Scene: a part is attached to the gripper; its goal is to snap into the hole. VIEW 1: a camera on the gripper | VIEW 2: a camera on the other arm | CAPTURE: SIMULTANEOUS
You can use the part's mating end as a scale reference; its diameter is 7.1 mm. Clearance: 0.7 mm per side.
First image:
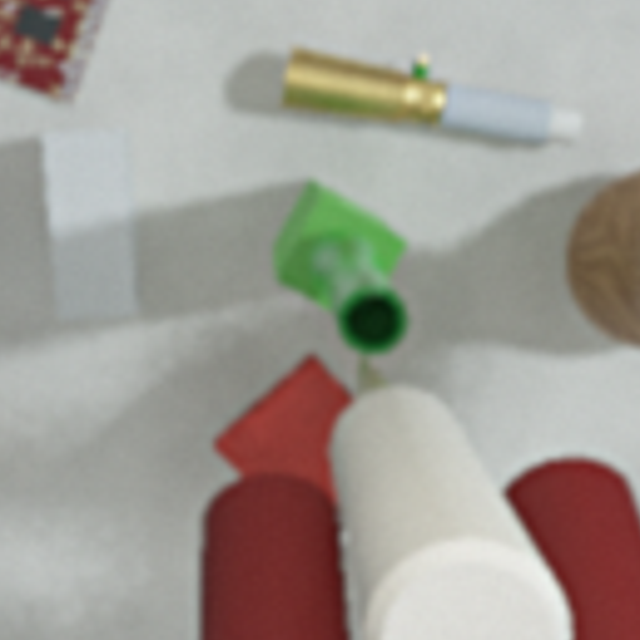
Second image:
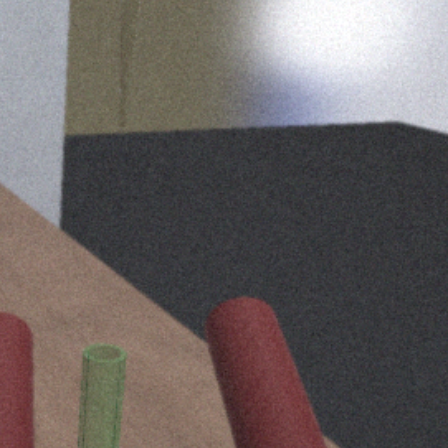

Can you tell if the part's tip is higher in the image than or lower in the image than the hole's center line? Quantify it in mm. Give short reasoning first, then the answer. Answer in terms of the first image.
Leading end at x=363, y=361, hole at x=372, y=320
Gap along the axis ≈ 57.6 mm
Pushed straight in, it lands at x=341, y=307
Its miss has a component of 13.3 px toward the top of the picture
Scale that way ≈ 6.35 px/mm
Offset = 13.3 / 6.35 = 2.1 mm
Final answer: higher, 2.1 mm

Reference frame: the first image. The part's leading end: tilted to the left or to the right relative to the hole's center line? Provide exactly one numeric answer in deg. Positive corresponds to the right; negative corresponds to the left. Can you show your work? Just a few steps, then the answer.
Leading end at x=363, y=361
50 mm back along its center line: x=393, y=441
If it were straight, that would be at x=394, y=441
The difference has a component of 1.8 px to the left
At about 10.92 px/mm, that's 1.8 / 10.92 = 0.2 mm
Its tail end leans asin(0.2 / 50) = 0° that way
Final answer: 0

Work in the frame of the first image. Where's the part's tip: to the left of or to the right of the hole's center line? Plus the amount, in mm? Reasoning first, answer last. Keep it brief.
Leading end at x=363, y=361, hole at x=372, y=320
Gap along the axis ≈ 57.6 mm
Pushed straight in, it lands at x=341, y=307
Its miss has a component of 31.5 px to the left
Scale that way ≈ 6.42 px/mm
Offset = 31.5 / 6.42 = 4.9 mm
Final answer: left, 4.9 mm
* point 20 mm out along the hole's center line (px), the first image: x=381, y=337
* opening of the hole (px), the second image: x=104, y=352
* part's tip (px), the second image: x=121, y=125
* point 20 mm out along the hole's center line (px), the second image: x=109, y=280
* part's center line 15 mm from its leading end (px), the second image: x=126, y=60
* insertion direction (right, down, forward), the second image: [-0.03, 0.93, 0.37]
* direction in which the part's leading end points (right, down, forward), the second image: [-0.03, 0.93, 0.37]
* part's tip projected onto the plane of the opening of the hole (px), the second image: x=106, y=344
